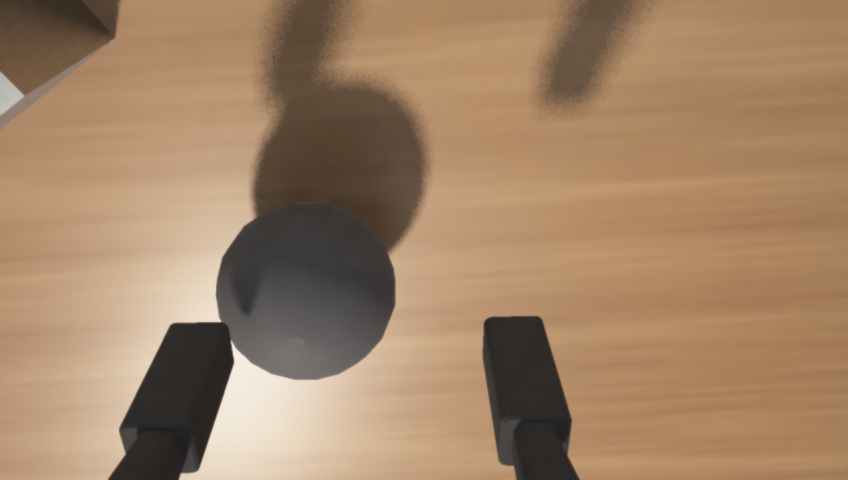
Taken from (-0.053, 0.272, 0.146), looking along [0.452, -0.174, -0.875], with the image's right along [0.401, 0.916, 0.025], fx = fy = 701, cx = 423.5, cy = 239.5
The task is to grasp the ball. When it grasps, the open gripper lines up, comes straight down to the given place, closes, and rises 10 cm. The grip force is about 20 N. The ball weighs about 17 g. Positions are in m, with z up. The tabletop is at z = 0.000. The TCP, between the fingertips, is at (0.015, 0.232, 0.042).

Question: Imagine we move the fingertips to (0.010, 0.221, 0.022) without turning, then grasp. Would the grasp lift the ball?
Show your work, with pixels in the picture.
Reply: Open fingertips: (192, 284) and (414, 280)
Their height above the table: 0.022 m
Way in: clear.
The fingers overlap it by 0.016 m from their tips.
Width at the pads: 0.036 m
Once gripped, the pads press on it about 10° from head-on.
Weight: about 17 g
Center of mass: (307, 290), 0.004 m horizontally from the middle of where it's gripped
The pads can hold that.
Answer: Yes.

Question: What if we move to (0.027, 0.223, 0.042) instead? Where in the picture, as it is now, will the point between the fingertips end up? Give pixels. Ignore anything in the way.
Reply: (346, 402)
